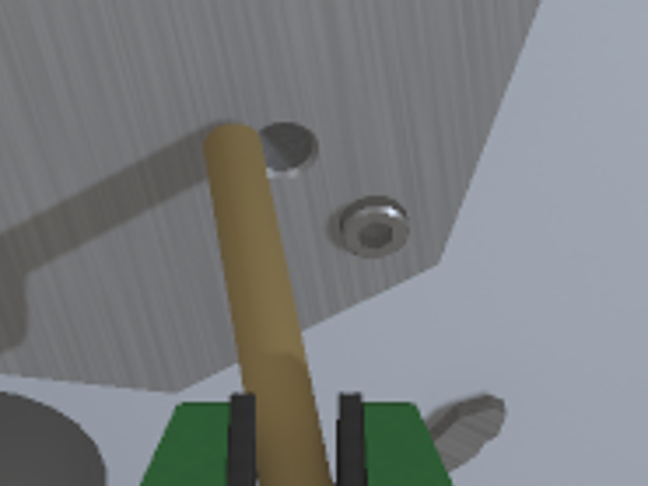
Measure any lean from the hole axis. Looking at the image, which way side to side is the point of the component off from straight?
Left

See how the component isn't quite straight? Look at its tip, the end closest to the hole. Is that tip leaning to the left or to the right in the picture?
Left

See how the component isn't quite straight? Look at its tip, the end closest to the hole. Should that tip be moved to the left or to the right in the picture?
Right

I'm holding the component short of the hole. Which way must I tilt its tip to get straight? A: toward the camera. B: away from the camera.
B

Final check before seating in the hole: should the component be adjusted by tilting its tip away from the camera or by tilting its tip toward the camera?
It should be adjusted by tilting its tip 5° away from the camera.

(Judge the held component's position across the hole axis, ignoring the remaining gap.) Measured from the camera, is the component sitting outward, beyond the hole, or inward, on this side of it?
Inward

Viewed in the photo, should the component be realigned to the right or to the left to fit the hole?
Right
